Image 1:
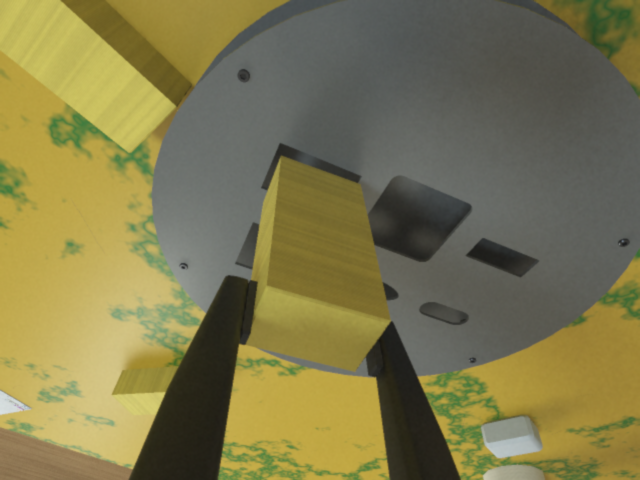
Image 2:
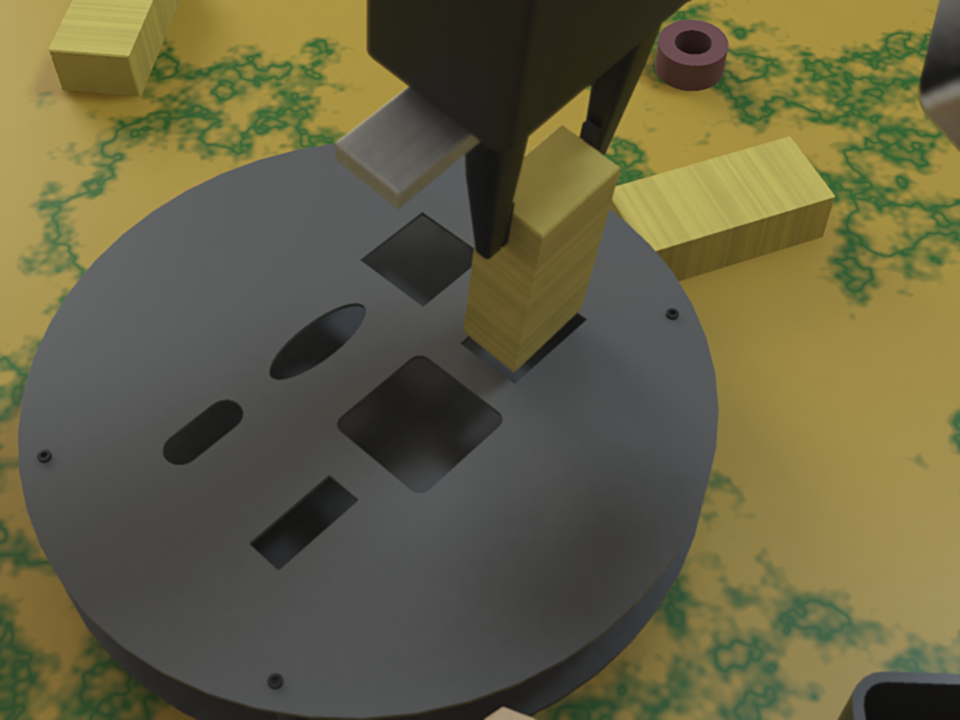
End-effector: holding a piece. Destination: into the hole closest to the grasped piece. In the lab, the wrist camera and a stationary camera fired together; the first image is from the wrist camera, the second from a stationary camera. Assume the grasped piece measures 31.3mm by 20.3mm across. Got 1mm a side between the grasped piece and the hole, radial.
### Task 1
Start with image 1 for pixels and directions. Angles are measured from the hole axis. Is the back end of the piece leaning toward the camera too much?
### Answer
Yes

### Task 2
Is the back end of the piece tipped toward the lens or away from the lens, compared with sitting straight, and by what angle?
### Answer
Toward the lens, 8°

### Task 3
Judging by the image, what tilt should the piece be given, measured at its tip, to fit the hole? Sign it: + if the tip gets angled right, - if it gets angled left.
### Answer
4°

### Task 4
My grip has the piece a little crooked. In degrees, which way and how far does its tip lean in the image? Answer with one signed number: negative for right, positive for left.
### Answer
4°

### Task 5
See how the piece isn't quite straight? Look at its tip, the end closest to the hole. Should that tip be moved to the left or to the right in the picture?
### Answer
Right

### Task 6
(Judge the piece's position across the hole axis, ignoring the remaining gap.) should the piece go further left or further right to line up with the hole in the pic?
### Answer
further left

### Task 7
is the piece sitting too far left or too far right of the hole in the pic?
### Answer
too far right

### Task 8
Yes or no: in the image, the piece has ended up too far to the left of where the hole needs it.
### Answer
No
